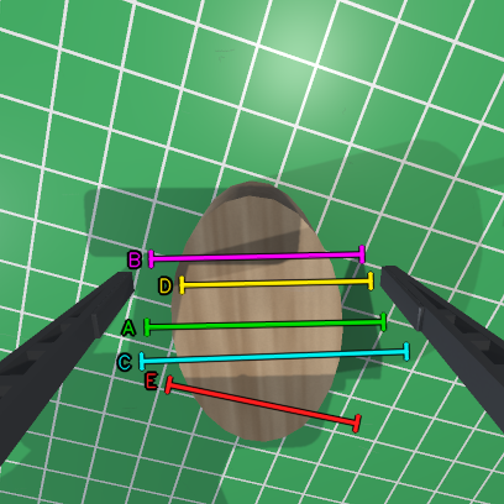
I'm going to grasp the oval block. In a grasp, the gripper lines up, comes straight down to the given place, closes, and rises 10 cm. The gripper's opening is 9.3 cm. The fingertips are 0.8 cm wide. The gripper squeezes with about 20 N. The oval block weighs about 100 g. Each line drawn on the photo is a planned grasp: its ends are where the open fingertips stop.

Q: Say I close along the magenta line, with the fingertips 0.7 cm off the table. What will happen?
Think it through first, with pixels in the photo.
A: Open fingertips: (151, 259) and (362, 254)
Way in: clear.
The fingers overlap it by 2.3 cm from their tips.
Width at the pads: 6.1 cm
Once gripped, the pads press on it about 15° from head-on.
Weight: about 100 g
Center of mass: (257, 309), 2.1 cm horizontally from the middle of where it's gripped
The pads can hold that.
Answer: It's held firmly, and lifts cleanly.
